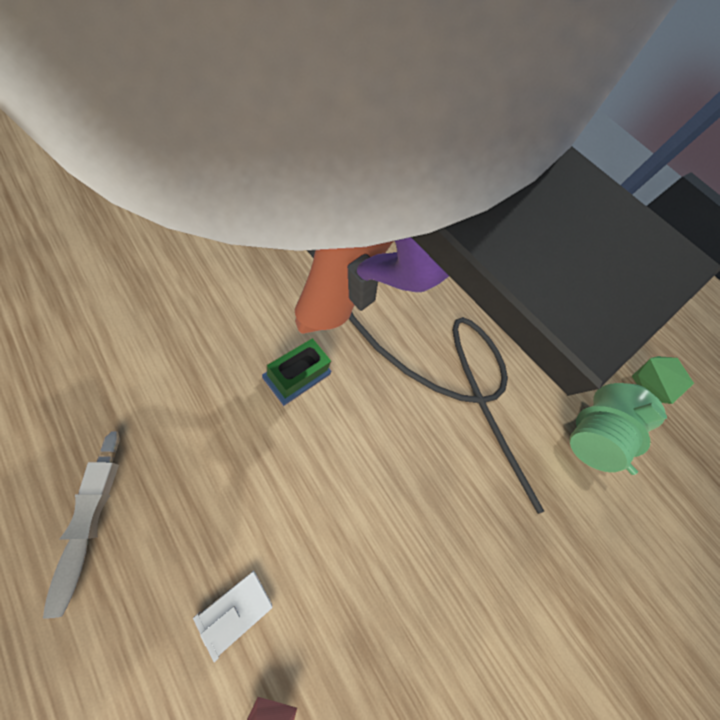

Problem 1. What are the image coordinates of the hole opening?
(300,362)
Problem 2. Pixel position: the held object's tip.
(318,323)
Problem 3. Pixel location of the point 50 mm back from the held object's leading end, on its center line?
(350,249)
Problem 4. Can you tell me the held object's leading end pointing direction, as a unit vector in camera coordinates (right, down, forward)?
[-0.34, 0.40, 0.85]
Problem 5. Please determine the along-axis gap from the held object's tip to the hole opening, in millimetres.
36.8 mm
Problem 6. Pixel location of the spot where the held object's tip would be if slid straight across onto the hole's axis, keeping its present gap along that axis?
(306,329)
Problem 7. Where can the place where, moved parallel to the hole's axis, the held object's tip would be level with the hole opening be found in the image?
(309,357)
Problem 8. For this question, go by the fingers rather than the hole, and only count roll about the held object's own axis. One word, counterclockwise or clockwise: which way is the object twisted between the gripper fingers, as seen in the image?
clockwise
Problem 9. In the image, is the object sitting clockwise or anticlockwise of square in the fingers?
clockwise
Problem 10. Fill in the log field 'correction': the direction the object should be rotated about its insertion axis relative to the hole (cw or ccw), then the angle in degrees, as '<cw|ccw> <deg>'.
ccw 18
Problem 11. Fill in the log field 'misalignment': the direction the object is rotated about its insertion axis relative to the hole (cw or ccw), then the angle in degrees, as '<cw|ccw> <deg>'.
cw 18
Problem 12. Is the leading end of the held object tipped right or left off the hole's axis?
left
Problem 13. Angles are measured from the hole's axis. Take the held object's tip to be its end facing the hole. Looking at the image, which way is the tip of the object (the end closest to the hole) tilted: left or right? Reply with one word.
left
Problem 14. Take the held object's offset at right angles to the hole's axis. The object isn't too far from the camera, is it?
Yes, it is.
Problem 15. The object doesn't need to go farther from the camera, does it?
No, it doesn't.
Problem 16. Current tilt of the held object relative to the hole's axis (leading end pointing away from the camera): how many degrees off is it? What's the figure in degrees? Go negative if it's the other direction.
1
